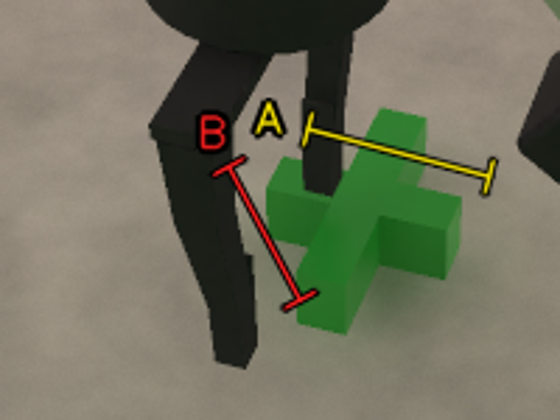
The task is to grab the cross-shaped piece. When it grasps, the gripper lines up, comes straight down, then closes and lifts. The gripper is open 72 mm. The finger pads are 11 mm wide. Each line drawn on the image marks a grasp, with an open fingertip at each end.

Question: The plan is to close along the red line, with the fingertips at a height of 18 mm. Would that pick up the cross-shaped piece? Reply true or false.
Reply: false
